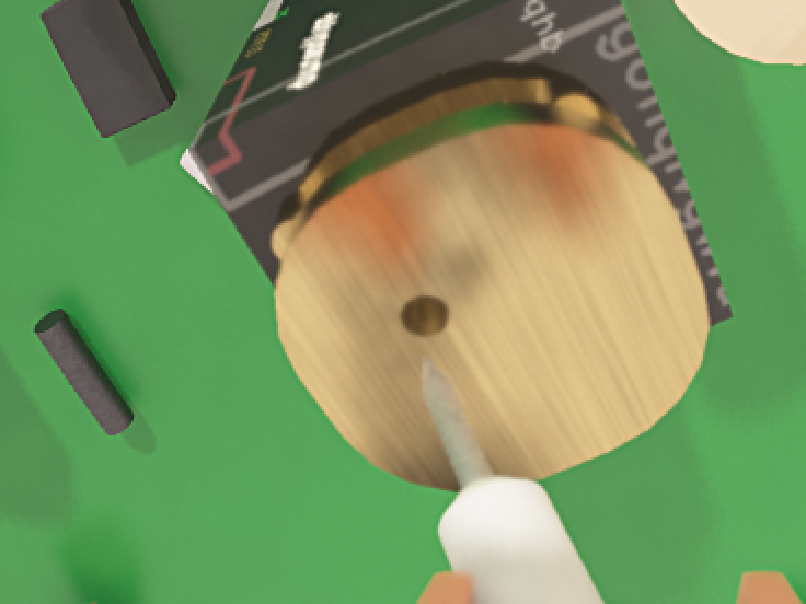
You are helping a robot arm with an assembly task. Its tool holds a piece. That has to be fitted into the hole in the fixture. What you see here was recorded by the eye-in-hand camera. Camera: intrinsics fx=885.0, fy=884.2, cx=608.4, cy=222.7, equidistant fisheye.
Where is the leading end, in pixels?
[424, 357]
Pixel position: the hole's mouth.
[425, 316]
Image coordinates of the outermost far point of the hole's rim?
[426, 336]
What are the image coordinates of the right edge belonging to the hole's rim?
[450, 314]
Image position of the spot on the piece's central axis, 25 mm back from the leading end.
[519, 573]
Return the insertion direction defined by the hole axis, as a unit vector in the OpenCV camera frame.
[-0.22, -0.47, 0.85]
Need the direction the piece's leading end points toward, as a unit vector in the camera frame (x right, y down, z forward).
[-0.42, -0.57, 0.70]
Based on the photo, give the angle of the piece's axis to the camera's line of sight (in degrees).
47 deg
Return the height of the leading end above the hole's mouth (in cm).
0.17 cm
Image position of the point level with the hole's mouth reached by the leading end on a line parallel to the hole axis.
[423, 347]
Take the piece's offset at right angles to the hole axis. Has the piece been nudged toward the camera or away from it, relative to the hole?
Away from it
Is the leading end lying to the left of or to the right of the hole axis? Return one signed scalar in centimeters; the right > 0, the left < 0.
-0.04
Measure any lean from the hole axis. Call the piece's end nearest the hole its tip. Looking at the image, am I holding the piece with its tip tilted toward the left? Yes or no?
Yes
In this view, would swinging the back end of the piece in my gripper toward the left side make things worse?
No
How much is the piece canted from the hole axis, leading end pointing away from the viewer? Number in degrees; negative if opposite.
-9
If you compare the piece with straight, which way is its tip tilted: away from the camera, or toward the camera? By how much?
Toward the camera, 9 degrees
